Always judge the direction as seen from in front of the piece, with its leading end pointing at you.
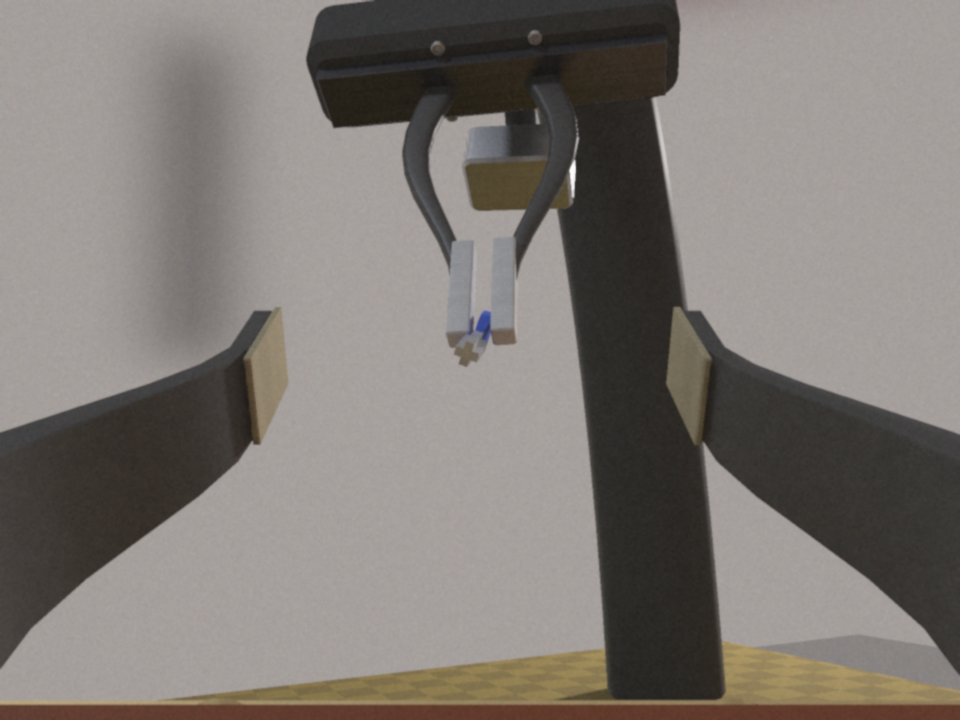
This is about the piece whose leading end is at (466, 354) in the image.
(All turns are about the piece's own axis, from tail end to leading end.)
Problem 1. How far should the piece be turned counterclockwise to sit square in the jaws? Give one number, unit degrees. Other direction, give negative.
22

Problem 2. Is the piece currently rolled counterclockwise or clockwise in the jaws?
clockwise
